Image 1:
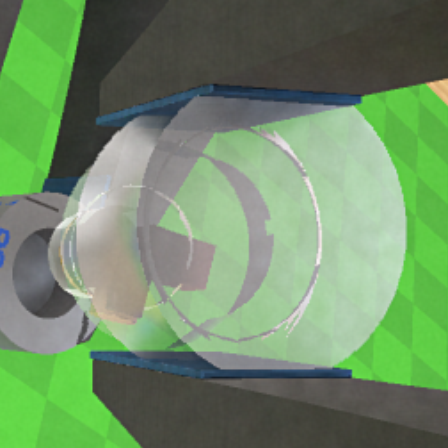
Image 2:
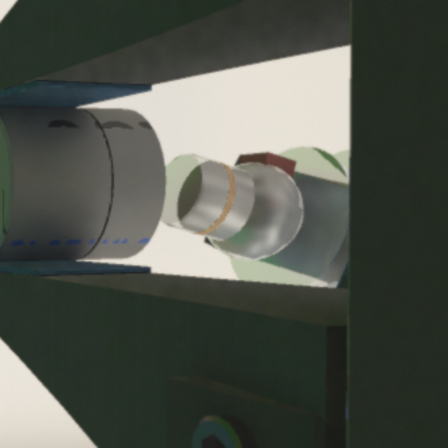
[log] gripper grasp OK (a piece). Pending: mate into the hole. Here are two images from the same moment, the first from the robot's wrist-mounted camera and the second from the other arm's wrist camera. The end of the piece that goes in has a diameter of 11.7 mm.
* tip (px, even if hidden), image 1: (85, 255)
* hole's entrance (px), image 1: (49, 273)
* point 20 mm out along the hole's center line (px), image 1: (142, 274)
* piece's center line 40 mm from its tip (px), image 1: (241, 232)
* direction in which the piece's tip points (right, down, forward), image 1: [-0.29, 0.00, 0.96]
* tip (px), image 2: (176, 189)
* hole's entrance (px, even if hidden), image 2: (120, 184)
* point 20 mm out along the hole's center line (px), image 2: (230, 184)
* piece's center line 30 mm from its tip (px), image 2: (328, 234)
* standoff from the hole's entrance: 8.4 mm
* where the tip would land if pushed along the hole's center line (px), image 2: (129, 189)
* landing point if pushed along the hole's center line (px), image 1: (49, 255)
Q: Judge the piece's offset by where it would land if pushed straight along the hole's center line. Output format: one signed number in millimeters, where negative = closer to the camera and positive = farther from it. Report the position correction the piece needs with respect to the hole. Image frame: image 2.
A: 2.4
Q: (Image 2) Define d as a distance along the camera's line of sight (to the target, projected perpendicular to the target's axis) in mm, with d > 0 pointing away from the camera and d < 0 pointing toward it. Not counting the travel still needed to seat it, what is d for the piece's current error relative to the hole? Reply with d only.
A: -2.4
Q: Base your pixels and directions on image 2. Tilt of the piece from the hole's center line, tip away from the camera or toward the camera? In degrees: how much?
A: toward, 0.5 degrees
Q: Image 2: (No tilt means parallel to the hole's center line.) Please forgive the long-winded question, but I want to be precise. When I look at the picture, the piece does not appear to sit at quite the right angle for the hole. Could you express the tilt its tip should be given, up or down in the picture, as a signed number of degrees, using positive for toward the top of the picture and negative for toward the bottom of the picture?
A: -14.5°
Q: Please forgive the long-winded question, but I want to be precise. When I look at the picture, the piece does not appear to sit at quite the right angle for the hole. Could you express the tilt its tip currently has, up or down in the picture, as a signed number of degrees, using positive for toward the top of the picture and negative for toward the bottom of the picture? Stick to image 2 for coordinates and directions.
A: +14.5°
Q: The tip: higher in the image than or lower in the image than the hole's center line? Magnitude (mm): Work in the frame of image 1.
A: higher, 2.6 mm
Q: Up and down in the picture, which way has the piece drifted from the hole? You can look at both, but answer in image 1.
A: Up
